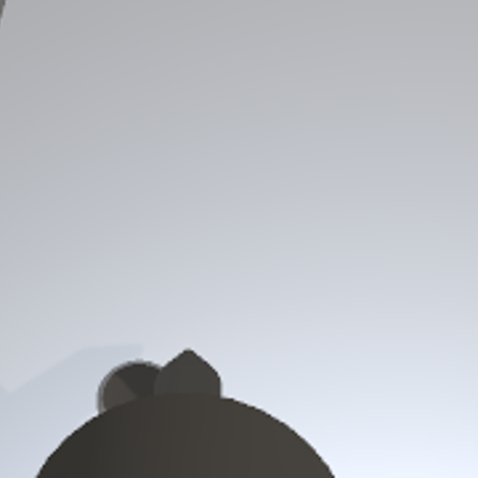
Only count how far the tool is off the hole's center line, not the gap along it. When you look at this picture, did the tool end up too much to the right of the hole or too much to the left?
right
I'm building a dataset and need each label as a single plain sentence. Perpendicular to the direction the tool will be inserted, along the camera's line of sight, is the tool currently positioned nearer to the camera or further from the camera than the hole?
It is positioned nearer to the camera.
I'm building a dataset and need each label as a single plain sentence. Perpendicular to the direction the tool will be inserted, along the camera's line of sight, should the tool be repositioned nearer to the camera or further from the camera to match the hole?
It should be repositioned further from the camera.
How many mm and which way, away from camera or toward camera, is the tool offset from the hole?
4 mm toward the camera.
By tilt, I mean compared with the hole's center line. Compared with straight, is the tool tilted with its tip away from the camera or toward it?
It's tilted with its tip away from the camera.
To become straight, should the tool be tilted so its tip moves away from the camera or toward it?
It should be tilted so its tip moves toward the camera.
